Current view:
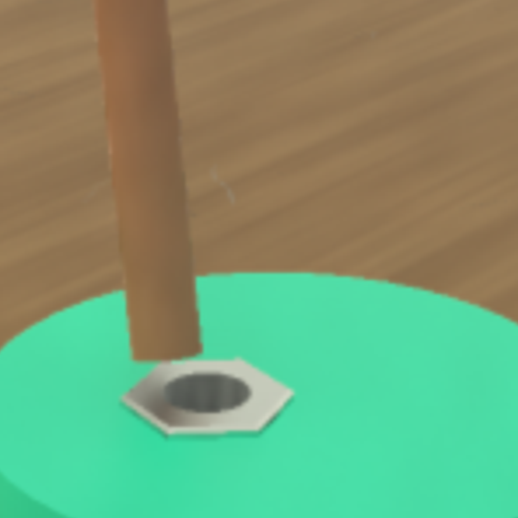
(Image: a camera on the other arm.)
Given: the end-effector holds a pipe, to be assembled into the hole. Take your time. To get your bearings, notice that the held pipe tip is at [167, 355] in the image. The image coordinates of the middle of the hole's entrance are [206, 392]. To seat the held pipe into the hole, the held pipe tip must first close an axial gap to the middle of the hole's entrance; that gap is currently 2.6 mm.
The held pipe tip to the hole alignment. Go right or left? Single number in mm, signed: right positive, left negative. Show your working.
Tip at [167, 355], hole at [206, 392]
Gap along the axis ≈ 2.6 mm
Pushed straight in, it lands at [167, 379]
Its miss has a component of 39.3 px left
Scale that way ≈ 10.26 px/mm
Offset = 39.3 / 10.26 = 3.8 mm
So: 3.8
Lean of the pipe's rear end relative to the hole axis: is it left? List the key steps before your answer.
Tip at [167, 355]
30 mm back along its center line: [134, 47]
If it were straight, that would be at [164, 58]
The difference has a component of 30.9 px left
At about 10.78 px/mm, that's 30.9 / 10.78 = 2.9 mm
Its rear end leans asin(2.9 / 30) = 6° that way, so its tip points right
So: yes
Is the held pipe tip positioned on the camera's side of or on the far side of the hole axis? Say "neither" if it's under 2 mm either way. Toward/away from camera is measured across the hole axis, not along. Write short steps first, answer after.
Tip at [167, 355], hole at [206, 392]
Gap along the axis ≈ 2.6 mm
Pushed straight in, it lands at [167, 379]
Its miss has a component of 13.2 px away from the camera
Scale that way ≈ 4.64 px/mm
Offset = 13.2 / 4.64 = 2.8 mm
So: far side
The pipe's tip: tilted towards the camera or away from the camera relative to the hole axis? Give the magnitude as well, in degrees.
16 degrees towards
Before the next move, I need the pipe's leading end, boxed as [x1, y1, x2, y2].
[131, 348, 202, 362]
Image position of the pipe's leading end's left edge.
[131, 359]
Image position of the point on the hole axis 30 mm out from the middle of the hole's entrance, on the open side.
[206, 95]
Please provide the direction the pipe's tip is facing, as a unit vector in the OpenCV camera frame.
[0.12, 0.98, 0.16]
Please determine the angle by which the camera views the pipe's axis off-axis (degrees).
80
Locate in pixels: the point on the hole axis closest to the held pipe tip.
[206, 368]
